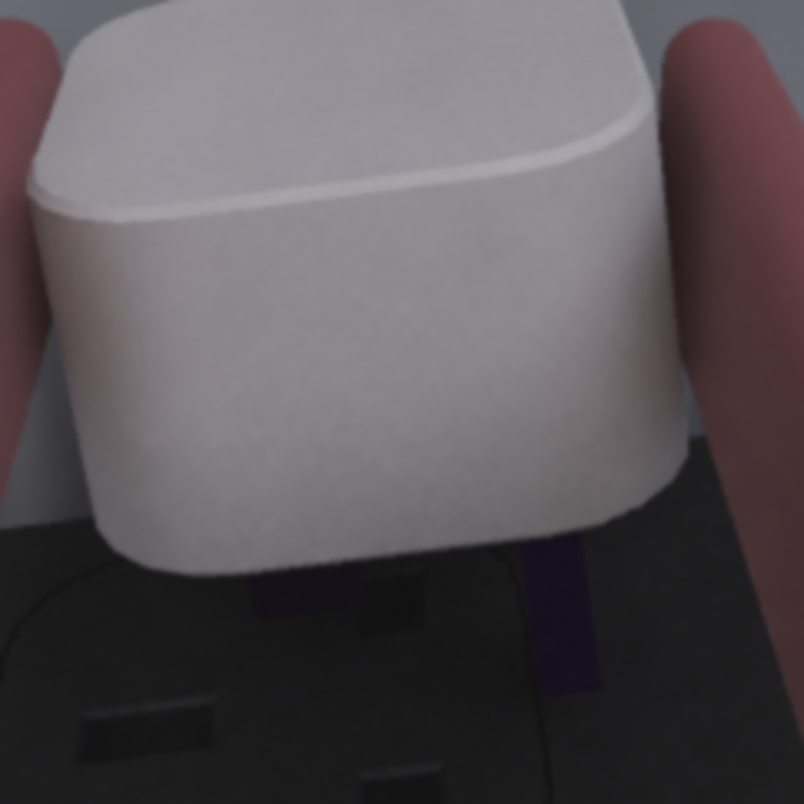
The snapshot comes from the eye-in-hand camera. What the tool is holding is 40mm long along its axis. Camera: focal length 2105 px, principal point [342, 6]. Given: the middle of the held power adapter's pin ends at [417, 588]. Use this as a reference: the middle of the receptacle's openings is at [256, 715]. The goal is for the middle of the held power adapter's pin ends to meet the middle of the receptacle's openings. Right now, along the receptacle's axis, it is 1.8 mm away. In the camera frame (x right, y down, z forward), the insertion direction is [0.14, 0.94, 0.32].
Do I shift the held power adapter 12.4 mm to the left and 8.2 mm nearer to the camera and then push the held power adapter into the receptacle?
Yes. It's already straight, so go ahead.
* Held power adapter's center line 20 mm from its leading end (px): [378, 338]
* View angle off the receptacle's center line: 53.4 degrees
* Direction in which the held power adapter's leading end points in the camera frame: [0.14, 0.94, 0.32]
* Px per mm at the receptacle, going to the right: 14.9
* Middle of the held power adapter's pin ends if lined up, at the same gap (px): [251, 692]
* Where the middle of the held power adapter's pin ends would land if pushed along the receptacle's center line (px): [420, 610]
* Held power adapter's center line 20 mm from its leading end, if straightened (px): [378, 338]
